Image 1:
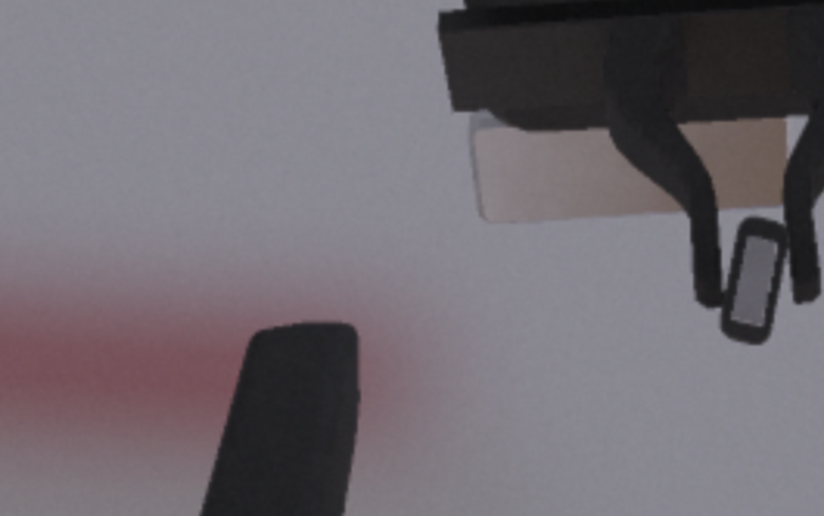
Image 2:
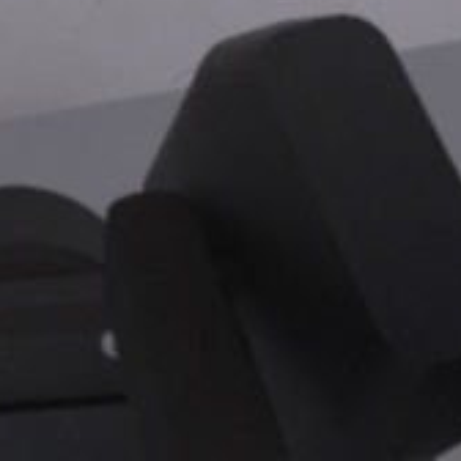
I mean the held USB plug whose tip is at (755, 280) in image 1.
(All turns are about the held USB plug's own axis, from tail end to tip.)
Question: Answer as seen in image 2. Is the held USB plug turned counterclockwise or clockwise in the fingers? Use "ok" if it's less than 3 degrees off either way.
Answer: counterclockwise
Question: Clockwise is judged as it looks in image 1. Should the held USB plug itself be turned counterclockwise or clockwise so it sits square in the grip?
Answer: counterclockwise
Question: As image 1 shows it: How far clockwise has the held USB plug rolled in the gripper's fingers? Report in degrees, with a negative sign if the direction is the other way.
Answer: +17
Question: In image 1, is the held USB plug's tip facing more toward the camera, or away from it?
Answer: toward
